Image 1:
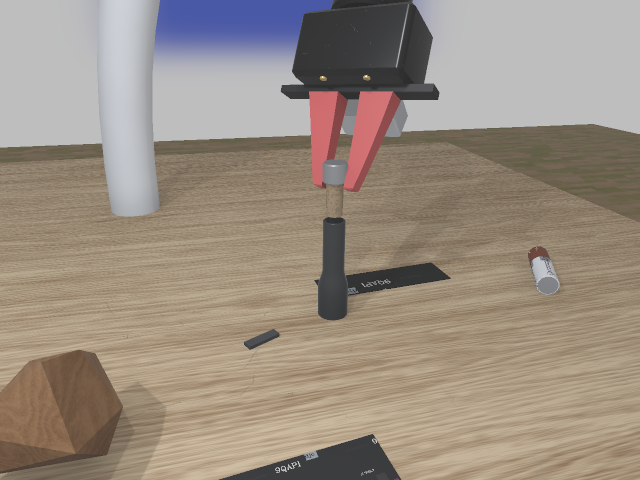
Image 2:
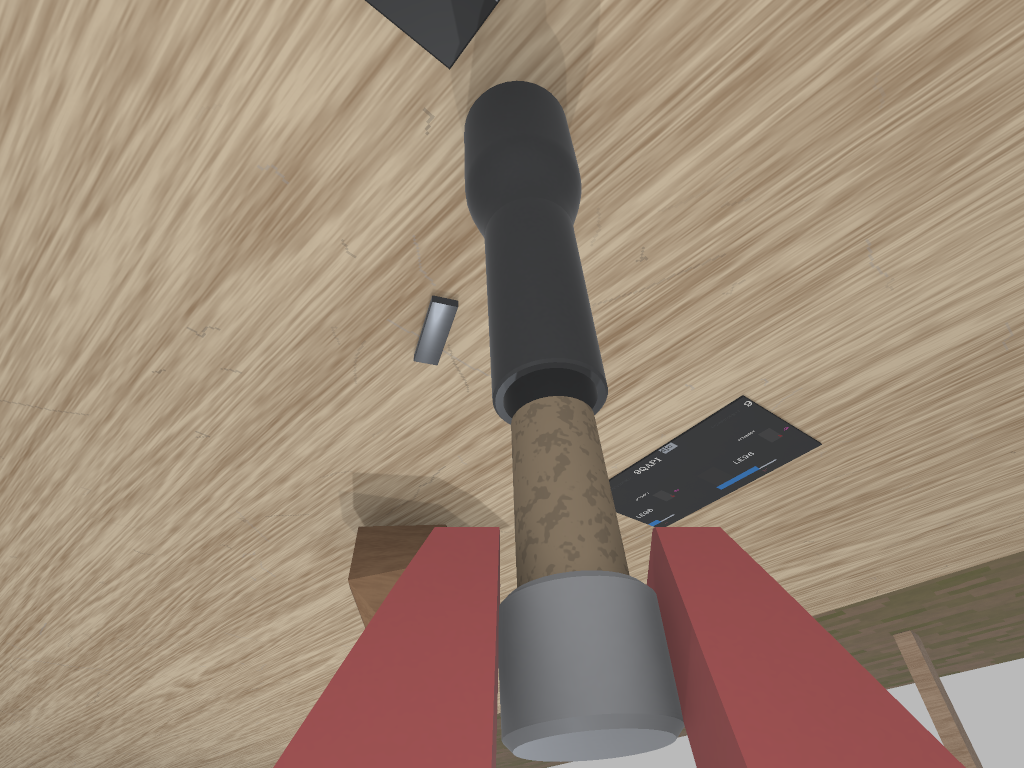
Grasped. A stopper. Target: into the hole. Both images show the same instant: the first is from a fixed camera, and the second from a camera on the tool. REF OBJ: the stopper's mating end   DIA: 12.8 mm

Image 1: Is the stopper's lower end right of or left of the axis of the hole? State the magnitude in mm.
0.1 mm left
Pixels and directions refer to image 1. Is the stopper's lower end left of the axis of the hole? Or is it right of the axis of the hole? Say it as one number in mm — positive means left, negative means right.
+0.1
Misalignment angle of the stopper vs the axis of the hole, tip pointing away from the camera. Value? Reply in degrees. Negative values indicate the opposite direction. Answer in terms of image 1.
+0.3
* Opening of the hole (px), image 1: [334, 220]
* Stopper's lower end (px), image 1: [334, 214]
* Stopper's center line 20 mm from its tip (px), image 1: [334, 188]
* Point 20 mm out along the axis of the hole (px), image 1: [334, 194]
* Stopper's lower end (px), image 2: [552, 422]
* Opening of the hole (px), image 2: [550, 399]
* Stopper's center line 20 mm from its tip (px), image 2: [570, 557]
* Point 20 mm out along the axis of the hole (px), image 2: [566, 525]
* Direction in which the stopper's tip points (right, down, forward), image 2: [-0.06, -0.76, 0.65]
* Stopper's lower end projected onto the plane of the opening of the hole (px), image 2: [549, 399]
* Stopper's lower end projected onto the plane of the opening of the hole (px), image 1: [334, 220]
